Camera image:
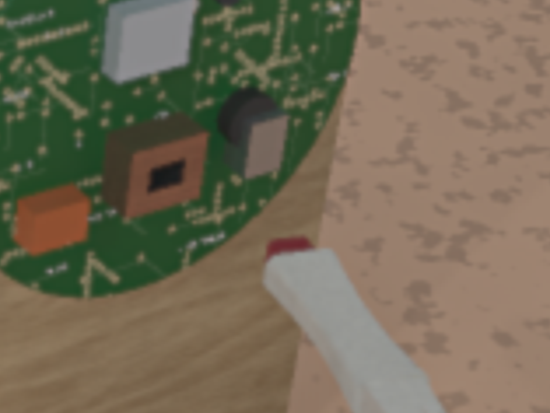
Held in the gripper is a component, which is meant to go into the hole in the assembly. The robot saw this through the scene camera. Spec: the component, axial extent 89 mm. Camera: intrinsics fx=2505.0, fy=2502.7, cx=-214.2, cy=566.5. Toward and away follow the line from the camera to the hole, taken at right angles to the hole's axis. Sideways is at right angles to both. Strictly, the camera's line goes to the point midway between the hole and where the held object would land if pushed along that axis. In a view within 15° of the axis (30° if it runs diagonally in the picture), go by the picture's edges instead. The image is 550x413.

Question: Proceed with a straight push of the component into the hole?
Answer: No. Swing the component's tail end 9° up in the image and 12° away from the camera, pivoting on its leading end. Shift the component 2.4 mm down in the image and 2.7 mm towards the camera. Then push it straight in.

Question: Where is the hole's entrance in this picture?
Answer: (166, 176)

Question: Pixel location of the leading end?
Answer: (284, 248)

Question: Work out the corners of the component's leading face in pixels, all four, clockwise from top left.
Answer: (267, 239), (304, 234), (301, 257), (263, 262)

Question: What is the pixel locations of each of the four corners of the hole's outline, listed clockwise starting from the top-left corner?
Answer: (150, 168), (186, 157), (182, 183), (146, 194)

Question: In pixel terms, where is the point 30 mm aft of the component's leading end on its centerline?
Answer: (382, 384)

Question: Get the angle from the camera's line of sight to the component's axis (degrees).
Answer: 40°

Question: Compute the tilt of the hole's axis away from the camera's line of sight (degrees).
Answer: 48°

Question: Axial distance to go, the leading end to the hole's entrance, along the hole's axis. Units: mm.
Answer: 20.4 mm

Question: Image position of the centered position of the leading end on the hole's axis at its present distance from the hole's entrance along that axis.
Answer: (260, 254)

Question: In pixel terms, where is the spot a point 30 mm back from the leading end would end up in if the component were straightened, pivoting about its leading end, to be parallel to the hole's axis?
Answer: (439, 376)
